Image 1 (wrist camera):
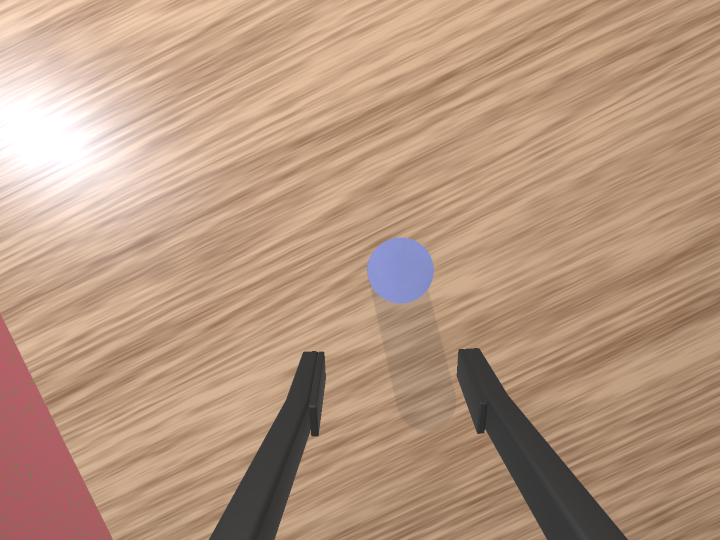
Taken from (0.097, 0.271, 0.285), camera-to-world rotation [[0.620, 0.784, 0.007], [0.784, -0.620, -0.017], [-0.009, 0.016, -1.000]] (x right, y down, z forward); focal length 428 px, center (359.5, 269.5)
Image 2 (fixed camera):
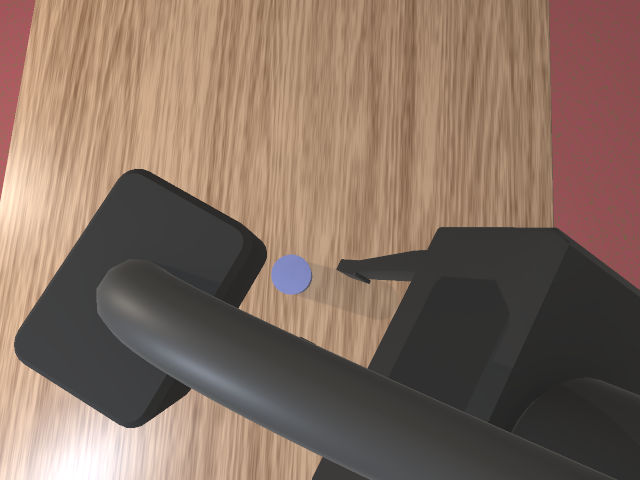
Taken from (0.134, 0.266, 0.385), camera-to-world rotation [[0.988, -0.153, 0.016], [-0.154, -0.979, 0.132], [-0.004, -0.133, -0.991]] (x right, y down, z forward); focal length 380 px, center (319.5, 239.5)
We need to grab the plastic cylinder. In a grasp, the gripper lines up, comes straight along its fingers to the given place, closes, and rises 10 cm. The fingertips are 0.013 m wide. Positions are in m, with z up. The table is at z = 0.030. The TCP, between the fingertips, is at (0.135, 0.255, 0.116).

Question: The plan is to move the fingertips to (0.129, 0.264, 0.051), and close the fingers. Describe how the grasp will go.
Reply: The fingers miss it, and close on air.
